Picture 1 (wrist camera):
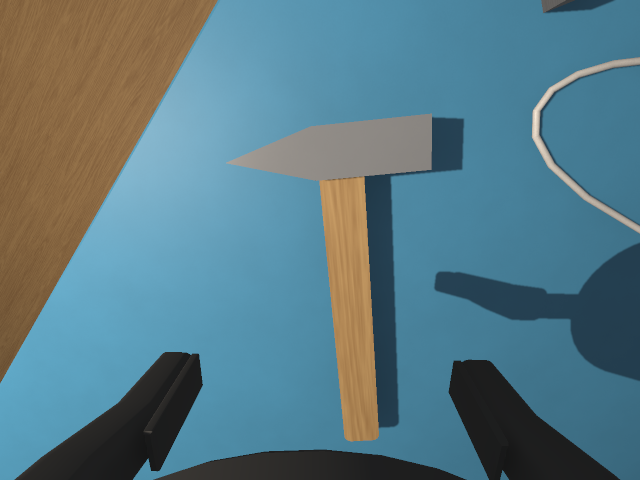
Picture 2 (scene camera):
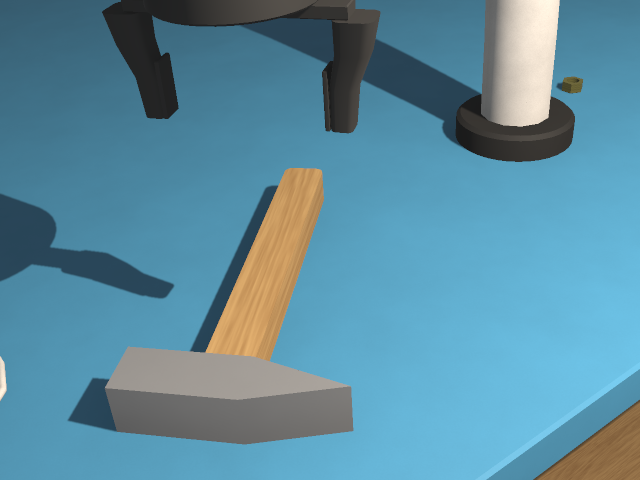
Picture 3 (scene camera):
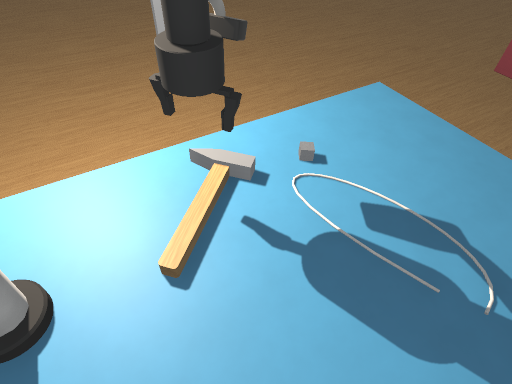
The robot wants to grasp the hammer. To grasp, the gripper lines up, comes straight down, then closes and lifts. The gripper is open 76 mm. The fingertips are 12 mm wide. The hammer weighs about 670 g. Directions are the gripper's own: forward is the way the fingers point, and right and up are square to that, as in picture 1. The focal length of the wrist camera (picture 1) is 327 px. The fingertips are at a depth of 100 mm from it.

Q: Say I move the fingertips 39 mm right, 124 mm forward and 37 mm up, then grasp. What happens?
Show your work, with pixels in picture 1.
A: Open fingertips: (330, 188) and (452, 190)
Their height above the table: 10 mm
Way in: a finger hits the hammer at (321, 199).
Answer: A finger hits the hammer on the way in.
